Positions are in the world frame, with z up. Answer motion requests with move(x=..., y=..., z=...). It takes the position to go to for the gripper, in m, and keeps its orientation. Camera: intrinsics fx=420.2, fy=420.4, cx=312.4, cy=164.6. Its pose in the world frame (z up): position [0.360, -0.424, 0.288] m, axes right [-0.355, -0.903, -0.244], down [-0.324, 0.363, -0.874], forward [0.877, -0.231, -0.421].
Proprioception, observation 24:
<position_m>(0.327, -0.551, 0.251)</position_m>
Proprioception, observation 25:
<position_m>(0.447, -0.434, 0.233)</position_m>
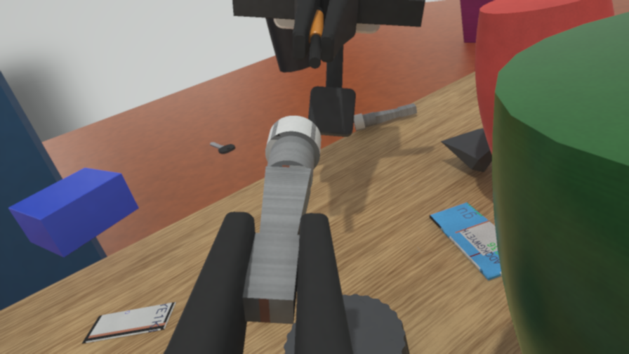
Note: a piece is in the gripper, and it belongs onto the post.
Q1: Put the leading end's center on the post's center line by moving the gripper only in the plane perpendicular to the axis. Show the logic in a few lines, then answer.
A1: Now at (0.447, -0.434, 0.233)
Move by (-0.002, -0.005, -0.003)
x: 0.447 - 0.002 = 0.445
y: -0.434 - 0.005 = -0.439
z: 0.233 - 0.003 = 0.230
=> move(x=0.445, y=-0.439, z=0.230)
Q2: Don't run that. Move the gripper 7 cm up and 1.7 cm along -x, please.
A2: move(x=0.430, y=-0.434, z=0.303)
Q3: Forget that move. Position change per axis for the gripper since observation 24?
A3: (0.120, 0.117, -0.018)
